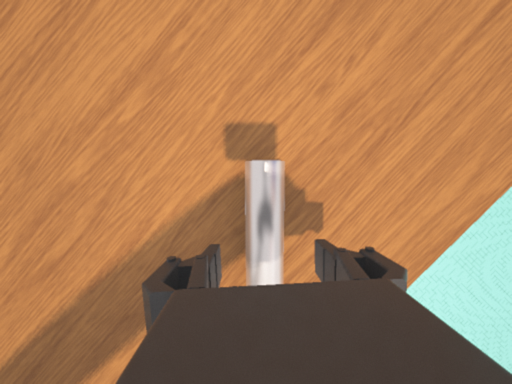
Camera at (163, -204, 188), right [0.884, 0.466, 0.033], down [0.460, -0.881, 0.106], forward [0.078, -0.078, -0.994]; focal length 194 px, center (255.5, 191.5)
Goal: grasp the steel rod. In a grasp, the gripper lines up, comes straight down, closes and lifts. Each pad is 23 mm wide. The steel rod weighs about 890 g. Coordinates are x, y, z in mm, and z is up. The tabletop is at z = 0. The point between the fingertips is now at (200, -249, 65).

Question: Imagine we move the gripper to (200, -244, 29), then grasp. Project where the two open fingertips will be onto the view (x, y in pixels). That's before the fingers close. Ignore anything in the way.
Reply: (229, 235) and (302, 232)

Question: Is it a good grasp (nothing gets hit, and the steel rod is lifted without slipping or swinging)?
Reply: No.
